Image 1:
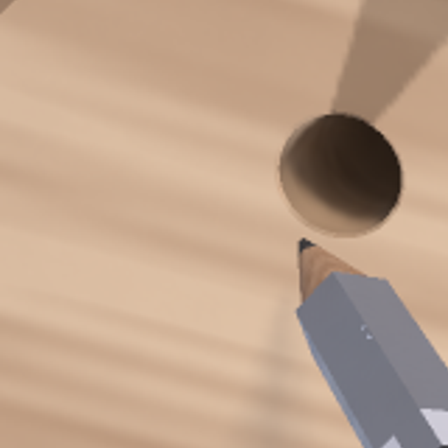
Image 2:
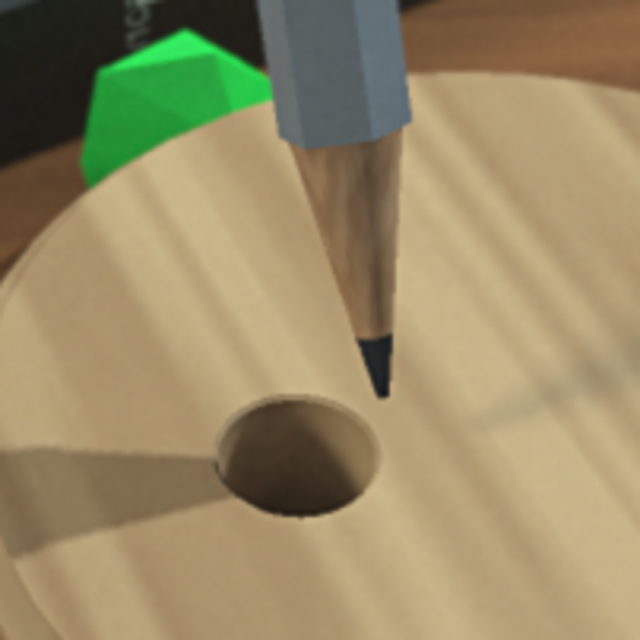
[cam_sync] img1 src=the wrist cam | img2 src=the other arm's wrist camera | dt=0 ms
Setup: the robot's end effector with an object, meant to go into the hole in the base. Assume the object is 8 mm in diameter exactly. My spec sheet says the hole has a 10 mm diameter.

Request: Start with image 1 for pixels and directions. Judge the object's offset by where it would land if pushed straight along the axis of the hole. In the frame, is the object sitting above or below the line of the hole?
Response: Below

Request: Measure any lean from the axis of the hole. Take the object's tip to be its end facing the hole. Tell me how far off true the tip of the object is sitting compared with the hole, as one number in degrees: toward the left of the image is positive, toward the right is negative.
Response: 26°

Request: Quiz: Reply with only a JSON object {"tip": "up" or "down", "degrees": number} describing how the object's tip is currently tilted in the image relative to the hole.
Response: {"tip": "up", "degrees": 9}

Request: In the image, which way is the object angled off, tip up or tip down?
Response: Tip up

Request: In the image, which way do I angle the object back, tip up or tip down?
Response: Tip down

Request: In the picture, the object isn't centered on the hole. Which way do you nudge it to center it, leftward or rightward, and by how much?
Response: Rightward, 2.3 mm

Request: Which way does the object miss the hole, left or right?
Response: left

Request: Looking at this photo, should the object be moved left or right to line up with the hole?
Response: It should be moved right.
